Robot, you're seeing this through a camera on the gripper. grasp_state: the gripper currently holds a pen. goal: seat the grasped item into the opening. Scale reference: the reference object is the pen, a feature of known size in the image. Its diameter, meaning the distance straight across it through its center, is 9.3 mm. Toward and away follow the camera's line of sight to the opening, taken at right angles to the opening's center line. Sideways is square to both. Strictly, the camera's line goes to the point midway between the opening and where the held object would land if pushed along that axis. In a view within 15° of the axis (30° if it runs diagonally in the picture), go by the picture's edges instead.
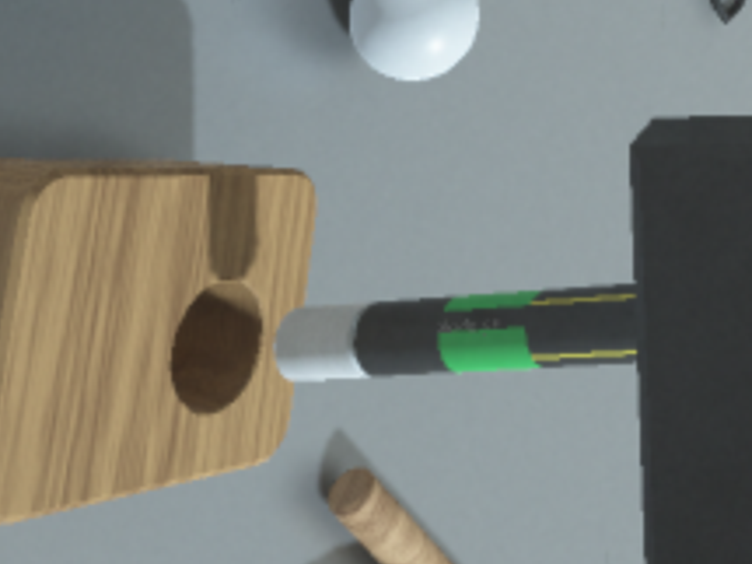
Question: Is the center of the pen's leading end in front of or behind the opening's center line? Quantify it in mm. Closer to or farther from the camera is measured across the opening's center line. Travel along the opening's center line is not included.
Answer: behind, 3 mm
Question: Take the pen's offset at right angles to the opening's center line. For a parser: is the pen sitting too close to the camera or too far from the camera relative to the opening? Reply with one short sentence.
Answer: It is too far from the camera.
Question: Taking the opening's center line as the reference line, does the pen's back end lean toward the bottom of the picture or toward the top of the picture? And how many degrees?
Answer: up, 8 degrees
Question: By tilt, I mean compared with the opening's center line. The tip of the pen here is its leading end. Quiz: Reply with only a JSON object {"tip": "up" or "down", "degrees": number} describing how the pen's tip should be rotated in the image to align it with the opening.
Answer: {"tip": "up", "degrees": 8}
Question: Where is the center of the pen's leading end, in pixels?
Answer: (292, 344)
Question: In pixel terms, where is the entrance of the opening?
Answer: (219, 345)
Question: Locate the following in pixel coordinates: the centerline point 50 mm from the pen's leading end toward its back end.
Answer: (610, 324)
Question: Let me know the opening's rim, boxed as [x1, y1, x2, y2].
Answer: [172, 280, 263, 412]
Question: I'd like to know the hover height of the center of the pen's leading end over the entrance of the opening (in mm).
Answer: 10 mm
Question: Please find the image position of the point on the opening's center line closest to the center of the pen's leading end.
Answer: (275, 352)
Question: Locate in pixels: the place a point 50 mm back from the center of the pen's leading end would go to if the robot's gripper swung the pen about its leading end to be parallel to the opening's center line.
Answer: (615, 383)
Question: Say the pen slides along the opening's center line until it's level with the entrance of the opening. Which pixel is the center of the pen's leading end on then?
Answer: (236, 337)
